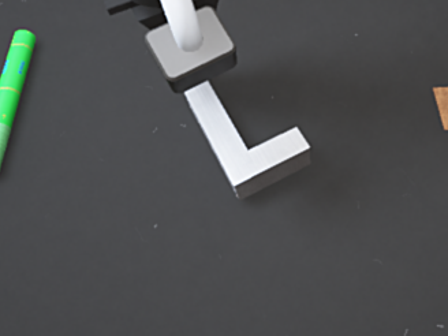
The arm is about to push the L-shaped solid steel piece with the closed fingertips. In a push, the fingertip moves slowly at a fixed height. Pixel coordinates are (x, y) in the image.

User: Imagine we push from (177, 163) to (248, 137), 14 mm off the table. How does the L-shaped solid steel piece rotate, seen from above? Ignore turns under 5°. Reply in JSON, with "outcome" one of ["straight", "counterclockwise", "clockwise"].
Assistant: {"outcome": "straight"}
